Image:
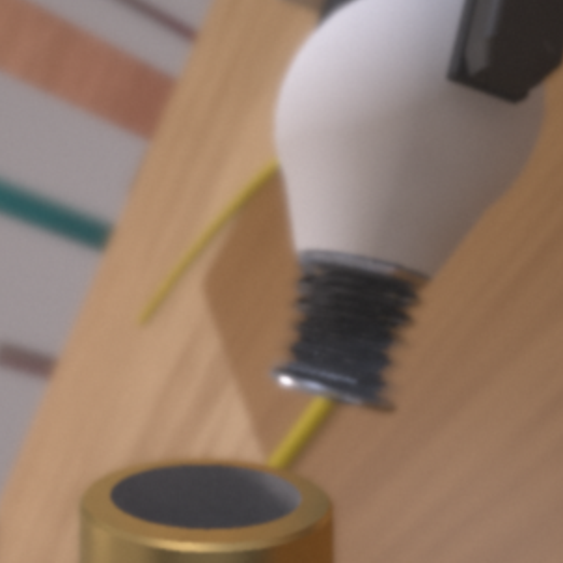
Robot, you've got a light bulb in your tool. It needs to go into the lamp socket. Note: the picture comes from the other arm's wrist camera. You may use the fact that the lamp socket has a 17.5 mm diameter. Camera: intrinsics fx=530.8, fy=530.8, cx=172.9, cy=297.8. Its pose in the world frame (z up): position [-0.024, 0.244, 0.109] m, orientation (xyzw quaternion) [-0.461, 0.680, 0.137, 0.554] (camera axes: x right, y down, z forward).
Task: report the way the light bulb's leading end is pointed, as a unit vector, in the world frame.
[-0.78, 0.62, -0.08]

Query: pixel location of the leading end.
(329, 394)

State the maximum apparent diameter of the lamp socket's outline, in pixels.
191 px

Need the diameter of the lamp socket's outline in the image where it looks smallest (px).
66 px

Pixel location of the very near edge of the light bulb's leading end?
(336, 402)

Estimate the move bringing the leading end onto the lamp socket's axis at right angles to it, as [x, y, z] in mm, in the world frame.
[-12.1, -5.2, 21.8]

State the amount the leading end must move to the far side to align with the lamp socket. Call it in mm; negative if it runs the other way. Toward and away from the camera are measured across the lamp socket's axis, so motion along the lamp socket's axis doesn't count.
-22

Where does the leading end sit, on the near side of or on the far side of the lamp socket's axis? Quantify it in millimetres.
Far side, 22 mm

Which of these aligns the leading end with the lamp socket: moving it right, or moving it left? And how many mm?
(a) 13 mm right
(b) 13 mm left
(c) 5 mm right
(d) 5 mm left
b

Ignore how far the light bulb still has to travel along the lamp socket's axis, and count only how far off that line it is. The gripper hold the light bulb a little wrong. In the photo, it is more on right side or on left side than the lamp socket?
Right side

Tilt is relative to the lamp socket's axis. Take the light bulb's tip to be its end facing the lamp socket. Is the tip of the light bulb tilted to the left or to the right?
The tip is tilted to the left.

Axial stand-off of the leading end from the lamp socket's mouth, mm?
6 mm

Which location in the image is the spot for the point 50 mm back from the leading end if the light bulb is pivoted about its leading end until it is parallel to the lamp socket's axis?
(325, 10)

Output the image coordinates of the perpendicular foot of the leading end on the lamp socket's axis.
(204, 427)

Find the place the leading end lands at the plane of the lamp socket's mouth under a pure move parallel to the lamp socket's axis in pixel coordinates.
(329, 440)

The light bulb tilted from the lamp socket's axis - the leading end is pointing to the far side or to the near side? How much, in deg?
Near side, 2.9°

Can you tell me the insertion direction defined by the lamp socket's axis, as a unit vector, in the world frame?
[-0.79, 0.52, -0.32]

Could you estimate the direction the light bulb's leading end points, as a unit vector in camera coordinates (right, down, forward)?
[-0.25, 0.97, -0.02]

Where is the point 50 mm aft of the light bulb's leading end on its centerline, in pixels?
(422, 23)
